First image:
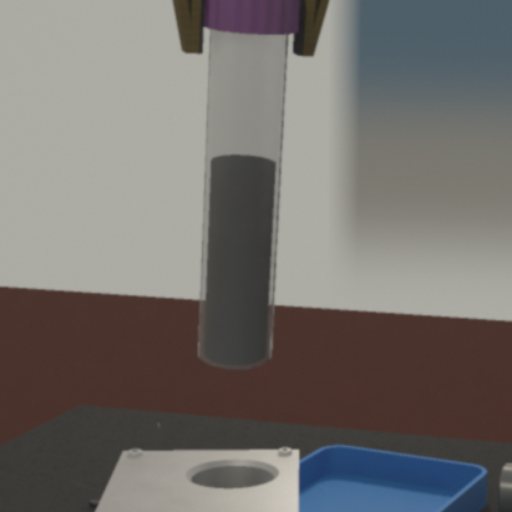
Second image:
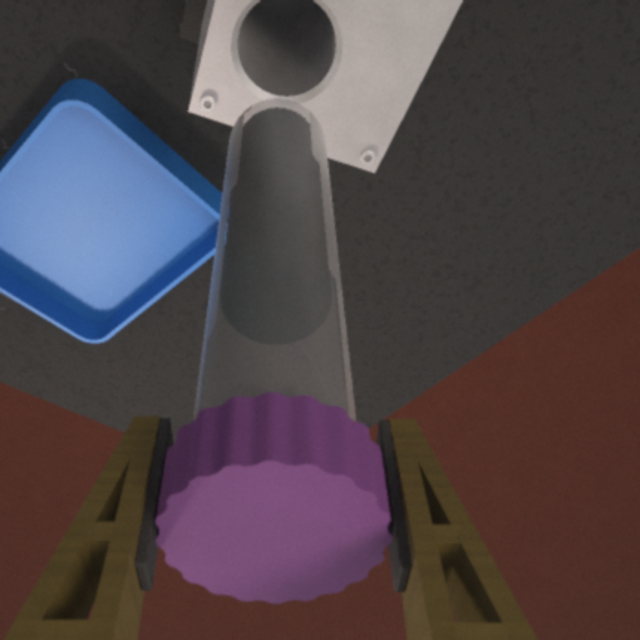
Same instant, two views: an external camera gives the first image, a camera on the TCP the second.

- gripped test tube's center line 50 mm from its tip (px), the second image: [276, 235]
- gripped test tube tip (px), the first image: [234, 357]
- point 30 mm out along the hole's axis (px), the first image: [232, 397]
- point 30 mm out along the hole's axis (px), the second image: [286, 100]
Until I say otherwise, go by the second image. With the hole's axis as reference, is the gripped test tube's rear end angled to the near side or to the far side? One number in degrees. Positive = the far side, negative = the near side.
-9
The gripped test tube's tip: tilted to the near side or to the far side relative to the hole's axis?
far side
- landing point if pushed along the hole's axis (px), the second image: [278, 72]
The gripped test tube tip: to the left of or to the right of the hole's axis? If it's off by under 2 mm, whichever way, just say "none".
left
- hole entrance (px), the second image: [286, 50]
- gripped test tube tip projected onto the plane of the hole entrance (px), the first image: [234, 467]
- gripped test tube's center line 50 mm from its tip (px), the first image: [240, 232]
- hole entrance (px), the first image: [232, 473]
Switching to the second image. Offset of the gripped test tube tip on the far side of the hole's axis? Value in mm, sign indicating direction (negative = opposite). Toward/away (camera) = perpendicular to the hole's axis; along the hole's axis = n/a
6.7
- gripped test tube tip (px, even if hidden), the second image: [277, 148]
